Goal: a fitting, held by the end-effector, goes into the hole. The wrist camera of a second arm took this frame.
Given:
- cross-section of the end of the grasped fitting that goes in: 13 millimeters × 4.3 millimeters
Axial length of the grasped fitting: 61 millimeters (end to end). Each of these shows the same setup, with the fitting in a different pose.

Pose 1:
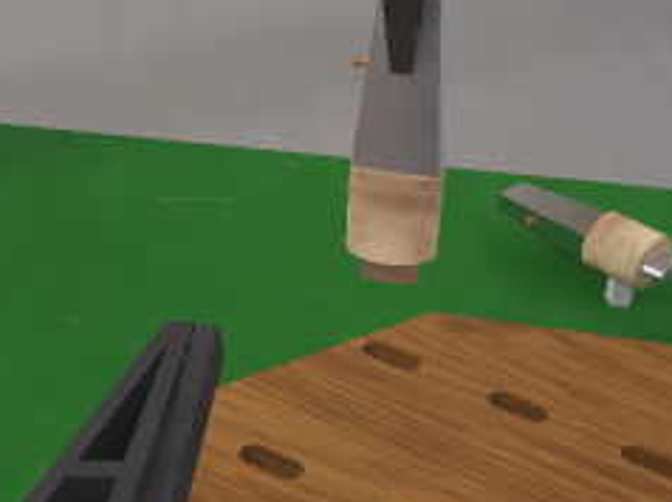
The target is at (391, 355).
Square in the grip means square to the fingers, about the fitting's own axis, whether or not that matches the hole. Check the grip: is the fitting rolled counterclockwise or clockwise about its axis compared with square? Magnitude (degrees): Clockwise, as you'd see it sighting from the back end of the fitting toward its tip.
0.0°
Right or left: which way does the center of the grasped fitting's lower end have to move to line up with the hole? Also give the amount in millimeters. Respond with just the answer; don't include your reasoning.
right, 1.6 mm
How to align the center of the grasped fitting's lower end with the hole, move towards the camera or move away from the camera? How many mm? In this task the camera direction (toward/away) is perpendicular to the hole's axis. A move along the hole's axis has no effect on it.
towards, 1.0 mm
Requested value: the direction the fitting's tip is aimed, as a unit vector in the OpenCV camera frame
[-0.10, 0.86, 0.50]
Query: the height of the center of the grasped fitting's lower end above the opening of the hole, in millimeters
20.0 mm

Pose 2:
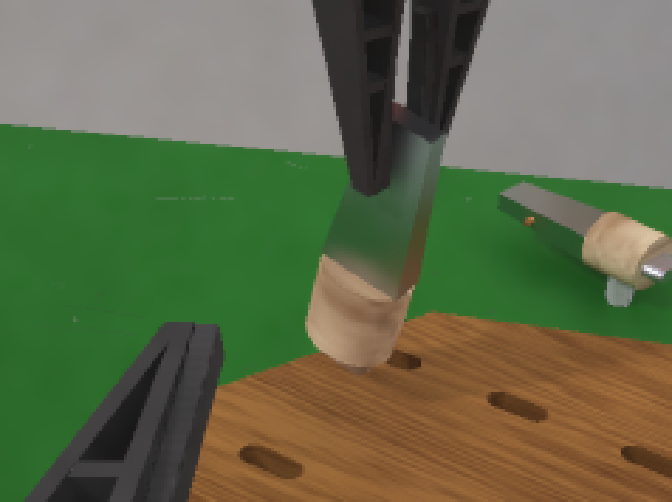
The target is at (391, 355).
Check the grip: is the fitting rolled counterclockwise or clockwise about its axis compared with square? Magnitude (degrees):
counterclockwise, 12.9°
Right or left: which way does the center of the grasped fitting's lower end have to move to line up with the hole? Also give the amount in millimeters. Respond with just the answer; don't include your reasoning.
right, 10.5 mm
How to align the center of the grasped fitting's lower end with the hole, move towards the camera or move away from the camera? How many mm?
away, 16.5 mm
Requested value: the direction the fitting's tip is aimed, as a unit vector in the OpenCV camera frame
[-0.27, 0.66, 0.70]
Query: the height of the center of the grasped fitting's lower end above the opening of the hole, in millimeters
10.5 mm

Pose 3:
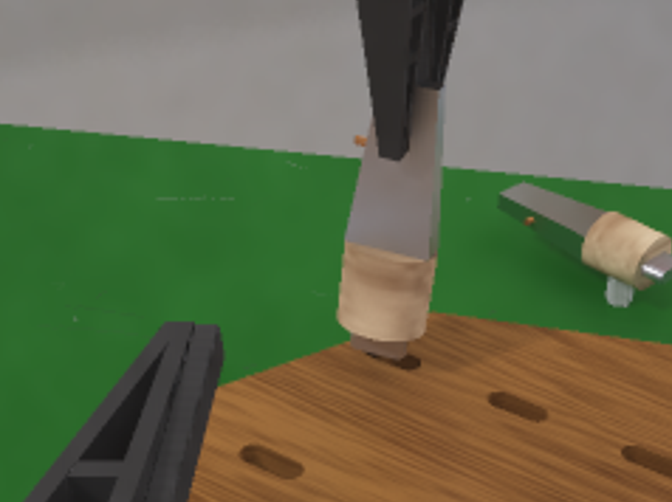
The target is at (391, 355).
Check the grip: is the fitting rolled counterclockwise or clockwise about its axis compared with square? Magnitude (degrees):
counterclockwise, 5.7°
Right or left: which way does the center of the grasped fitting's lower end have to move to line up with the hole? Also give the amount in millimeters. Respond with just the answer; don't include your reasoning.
right, 3.1 mm
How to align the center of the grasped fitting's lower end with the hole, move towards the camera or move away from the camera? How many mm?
away, 5.5 mm
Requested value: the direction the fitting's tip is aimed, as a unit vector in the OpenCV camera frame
[-0.15, 0.85, 0.50]
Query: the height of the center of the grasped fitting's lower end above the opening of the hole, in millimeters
5.2 mm

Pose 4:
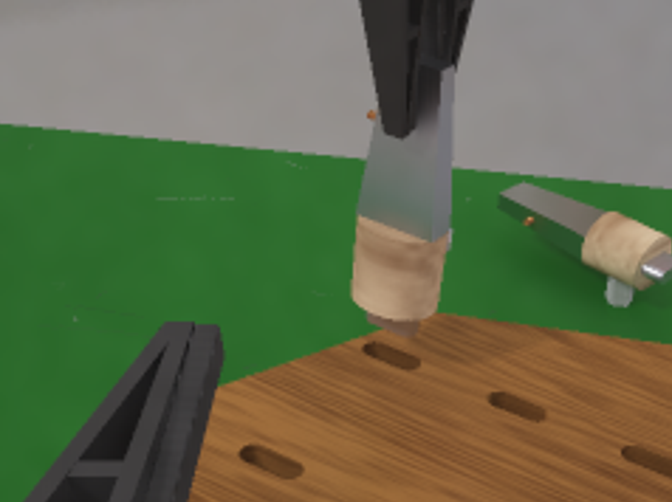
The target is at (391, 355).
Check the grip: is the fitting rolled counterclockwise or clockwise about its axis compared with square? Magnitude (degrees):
clockwise, 0.1°
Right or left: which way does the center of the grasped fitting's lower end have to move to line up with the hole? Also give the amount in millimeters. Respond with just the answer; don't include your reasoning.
right, 0.5 mm
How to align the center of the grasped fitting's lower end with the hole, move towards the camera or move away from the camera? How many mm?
away, 3.1 mm
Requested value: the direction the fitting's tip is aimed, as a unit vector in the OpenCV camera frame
[-0.13, 0.81, 0.57]
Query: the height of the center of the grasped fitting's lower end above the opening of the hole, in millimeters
10.3 mm
